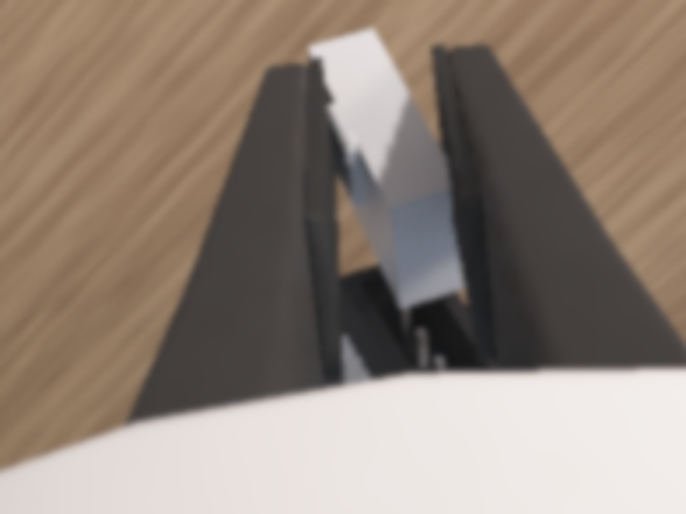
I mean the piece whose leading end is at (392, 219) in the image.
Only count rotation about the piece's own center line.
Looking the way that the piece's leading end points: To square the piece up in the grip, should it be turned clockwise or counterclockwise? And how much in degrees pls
clockwise, 15°

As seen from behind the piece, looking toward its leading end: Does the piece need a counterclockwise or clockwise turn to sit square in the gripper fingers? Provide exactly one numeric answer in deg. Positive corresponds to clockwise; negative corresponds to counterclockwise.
+15

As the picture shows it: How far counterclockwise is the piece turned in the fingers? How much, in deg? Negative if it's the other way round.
+15
